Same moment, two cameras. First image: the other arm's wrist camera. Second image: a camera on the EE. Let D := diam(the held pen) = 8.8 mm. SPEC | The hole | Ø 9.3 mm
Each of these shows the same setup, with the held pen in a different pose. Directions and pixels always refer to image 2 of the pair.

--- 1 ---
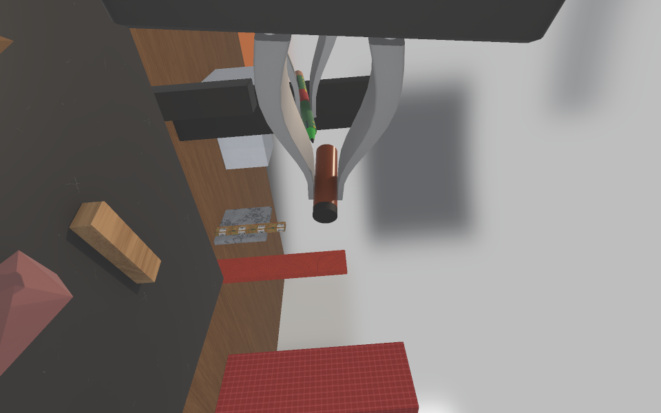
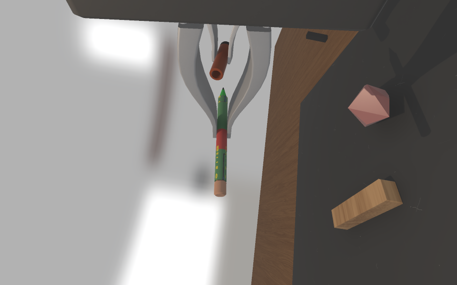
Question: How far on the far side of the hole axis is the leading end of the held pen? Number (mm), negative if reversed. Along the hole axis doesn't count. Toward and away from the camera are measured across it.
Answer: 1.6

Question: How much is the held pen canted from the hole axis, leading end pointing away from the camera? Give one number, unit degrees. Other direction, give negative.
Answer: -4
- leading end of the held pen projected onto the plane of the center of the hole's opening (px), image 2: [225, 79]

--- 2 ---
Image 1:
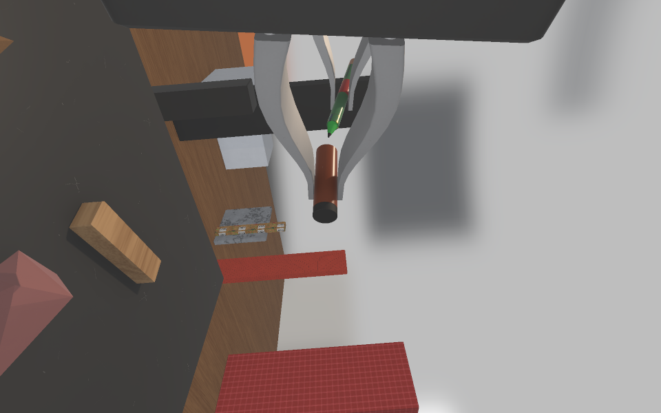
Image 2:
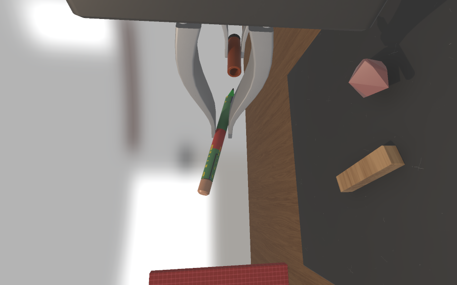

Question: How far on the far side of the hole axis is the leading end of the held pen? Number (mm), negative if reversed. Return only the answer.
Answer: 3.5

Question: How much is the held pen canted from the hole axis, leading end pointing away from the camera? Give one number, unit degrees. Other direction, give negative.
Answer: 0
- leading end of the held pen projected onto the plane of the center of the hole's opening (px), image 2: [233, 74]

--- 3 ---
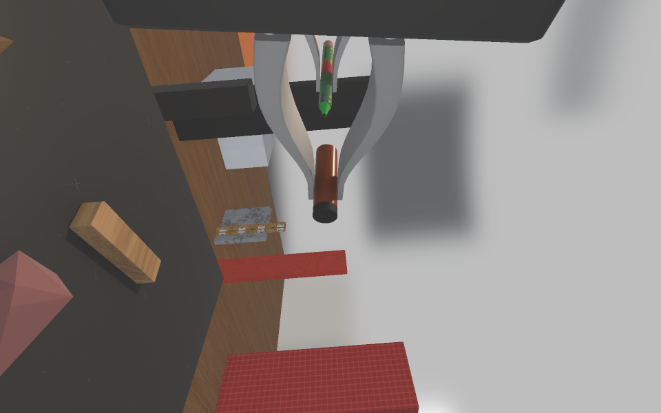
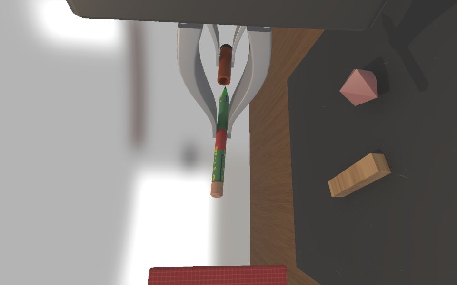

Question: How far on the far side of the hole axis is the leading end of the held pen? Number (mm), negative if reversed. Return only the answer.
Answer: -11.4

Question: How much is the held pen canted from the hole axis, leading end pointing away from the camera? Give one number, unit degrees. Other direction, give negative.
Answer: -2
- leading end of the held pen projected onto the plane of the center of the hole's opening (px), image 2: [226, 72]

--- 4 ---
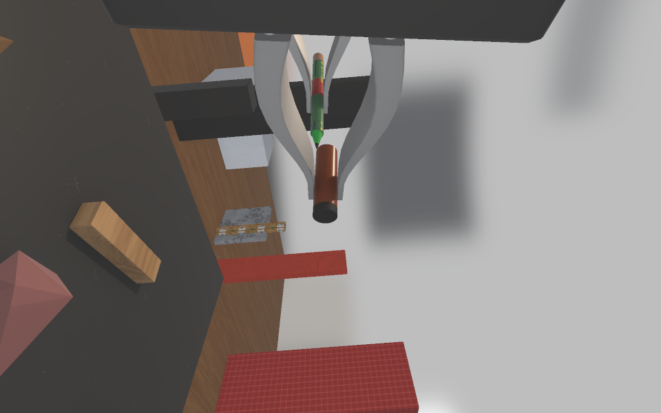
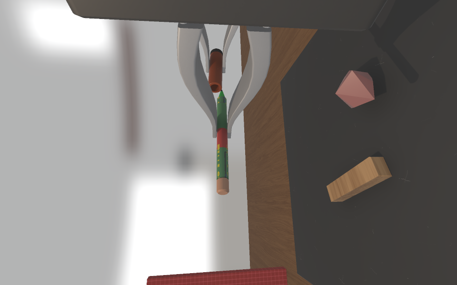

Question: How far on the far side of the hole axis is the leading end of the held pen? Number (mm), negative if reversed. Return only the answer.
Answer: -0.7

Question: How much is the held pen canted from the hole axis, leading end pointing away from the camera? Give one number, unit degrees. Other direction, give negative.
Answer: 3
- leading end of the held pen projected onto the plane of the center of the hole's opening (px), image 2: [221, 87]

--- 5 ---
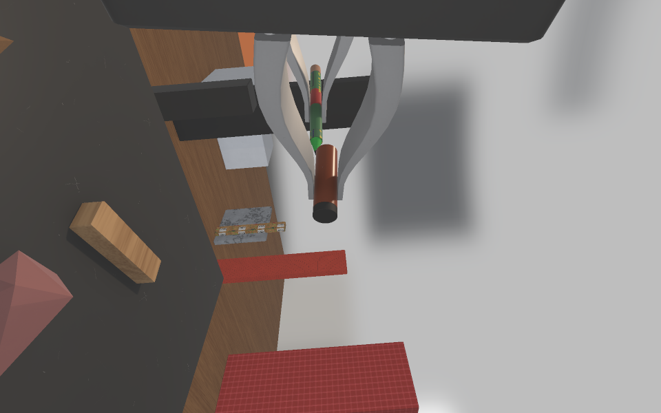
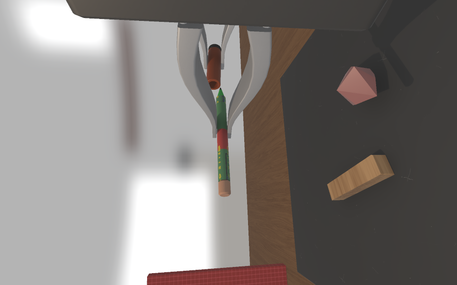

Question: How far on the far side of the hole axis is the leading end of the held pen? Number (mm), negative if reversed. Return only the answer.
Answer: 3.2

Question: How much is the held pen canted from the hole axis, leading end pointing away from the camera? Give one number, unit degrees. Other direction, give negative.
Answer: 0
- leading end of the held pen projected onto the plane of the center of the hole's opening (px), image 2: [220, 87]

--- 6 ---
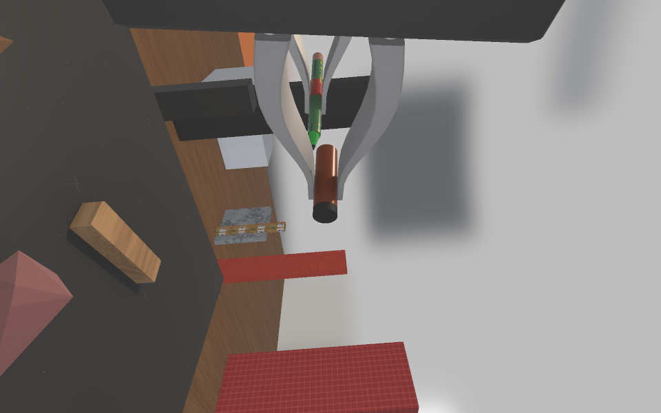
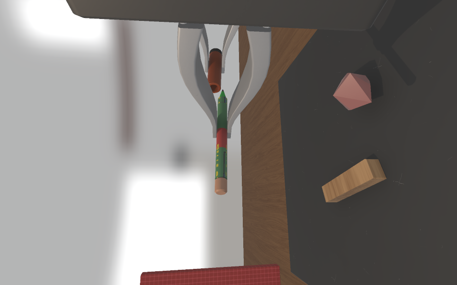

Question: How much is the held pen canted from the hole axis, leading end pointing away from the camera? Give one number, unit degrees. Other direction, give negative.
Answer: 4
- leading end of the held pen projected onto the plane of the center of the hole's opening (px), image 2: [222, 88]
